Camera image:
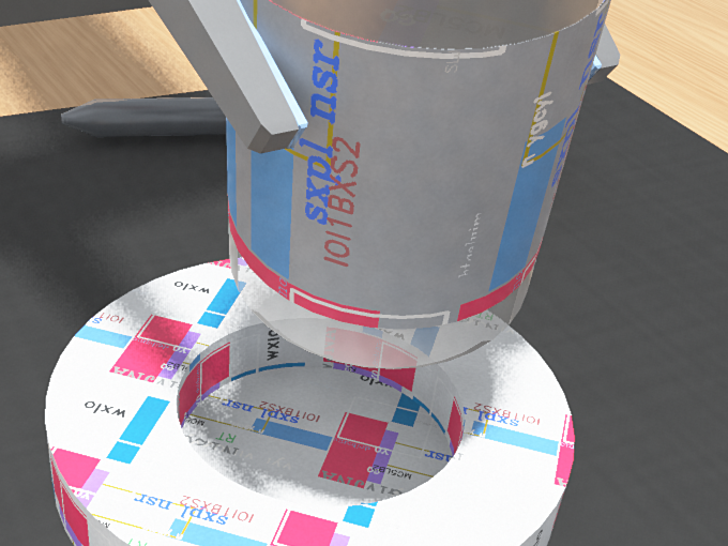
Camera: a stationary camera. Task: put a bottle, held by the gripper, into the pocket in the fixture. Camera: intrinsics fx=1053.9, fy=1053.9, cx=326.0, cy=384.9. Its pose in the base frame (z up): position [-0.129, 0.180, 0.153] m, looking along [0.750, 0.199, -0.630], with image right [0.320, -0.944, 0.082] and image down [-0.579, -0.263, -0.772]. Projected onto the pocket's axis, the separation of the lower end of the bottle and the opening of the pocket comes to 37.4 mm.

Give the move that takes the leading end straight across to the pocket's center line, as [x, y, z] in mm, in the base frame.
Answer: [-2.9, 8.0, 0.0]
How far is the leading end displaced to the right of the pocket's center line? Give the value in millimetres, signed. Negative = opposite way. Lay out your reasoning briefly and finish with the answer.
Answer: Leading end at (378, 262), pocket at (321, 402)
Gap along the axis ≈ 37.4 mm
Pushed straight in, it lands at (359, 404)
Its miss has a component of 38.3 px to the right
Scale that way ≈ 4.49 px/mm
Offset = 38.3 / 4.49 = 8.5 mm
Answer: 8.5
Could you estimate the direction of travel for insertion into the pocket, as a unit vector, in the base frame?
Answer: [0.00, 0.00, -1.00]
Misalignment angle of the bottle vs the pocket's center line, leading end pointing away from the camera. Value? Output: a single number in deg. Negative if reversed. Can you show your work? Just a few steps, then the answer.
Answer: If it were straight, the bottle would be seen about 58° from end-on
It's seen about 47° from end-on
Its top leans 58 - 47 = 11° nearer to the camera, so its leading end points further from the camera
Answer: 11
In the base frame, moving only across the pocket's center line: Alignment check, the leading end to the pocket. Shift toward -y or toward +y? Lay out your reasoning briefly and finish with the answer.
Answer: Move to the right ≈ -8.5 mm, along [0.24, -0.97, 0.00]
Move further from the camera ≈ -0.9 mm, along [0.97, 0.24, 0.00]
y: -8.5 × -0.97 + -0.9 × 0.24 = 8.0 mm
Answer: +y
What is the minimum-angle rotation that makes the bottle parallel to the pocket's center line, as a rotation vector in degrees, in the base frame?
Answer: [-2, 11, 0]
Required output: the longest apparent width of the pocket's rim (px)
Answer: 289
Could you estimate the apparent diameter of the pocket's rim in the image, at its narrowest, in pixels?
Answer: 186
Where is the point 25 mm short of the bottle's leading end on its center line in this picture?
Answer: (391, 162)
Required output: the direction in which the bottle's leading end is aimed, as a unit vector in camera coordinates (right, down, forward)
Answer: [-0.06, 0.64, 0.77]
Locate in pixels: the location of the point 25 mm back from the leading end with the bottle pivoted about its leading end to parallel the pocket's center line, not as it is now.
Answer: (394, 148)
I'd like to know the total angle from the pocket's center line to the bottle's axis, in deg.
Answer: 11
